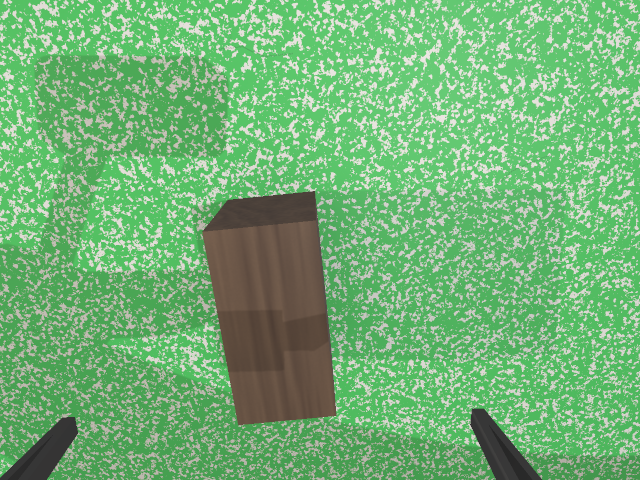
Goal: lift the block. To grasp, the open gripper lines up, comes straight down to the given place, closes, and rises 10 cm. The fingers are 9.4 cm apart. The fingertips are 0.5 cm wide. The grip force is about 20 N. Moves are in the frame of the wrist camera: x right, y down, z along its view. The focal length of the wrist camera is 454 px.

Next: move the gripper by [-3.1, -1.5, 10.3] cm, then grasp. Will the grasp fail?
No.

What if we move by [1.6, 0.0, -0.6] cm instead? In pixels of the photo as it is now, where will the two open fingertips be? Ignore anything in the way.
[132, 436] and [550, 427]

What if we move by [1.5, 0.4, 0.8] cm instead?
[152, 428] and [518, 420]

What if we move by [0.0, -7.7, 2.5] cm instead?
[122, 125] and [443, 121]
